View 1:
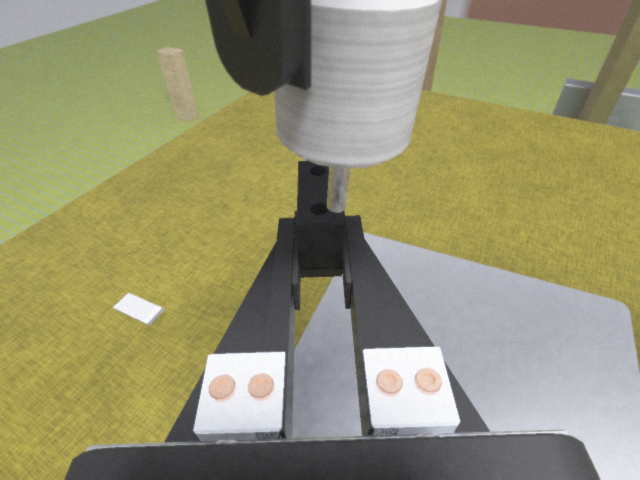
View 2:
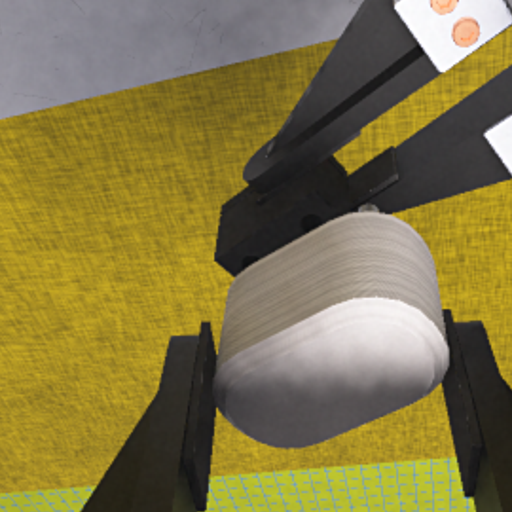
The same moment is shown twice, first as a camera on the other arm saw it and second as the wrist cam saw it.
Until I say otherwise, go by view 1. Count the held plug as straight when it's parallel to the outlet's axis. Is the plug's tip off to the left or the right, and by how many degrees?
The left, 3°
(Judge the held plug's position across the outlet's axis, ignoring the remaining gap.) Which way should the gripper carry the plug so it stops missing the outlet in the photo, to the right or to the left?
It should carry it to the left.
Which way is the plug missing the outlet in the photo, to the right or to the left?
It's missing it to the right.
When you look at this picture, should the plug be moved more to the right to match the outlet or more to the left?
left
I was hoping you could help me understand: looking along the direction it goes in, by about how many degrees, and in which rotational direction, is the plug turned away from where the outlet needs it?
6° clockwise
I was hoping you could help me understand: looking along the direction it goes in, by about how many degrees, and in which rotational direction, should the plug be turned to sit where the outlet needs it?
6° counterclockwise
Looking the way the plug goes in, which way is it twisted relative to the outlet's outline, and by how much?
Clockwise, 6°
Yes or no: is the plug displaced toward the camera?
Yes
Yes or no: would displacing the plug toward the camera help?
No
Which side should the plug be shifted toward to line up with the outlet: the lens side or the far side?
the far side
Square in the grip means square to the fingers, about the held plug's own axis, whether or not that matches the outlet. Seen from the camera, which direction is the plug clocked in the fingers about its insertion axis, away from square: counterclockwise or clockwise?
counterclockwise
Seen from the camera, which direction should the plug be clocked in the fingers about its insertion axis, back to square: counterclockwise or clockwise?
clockwise
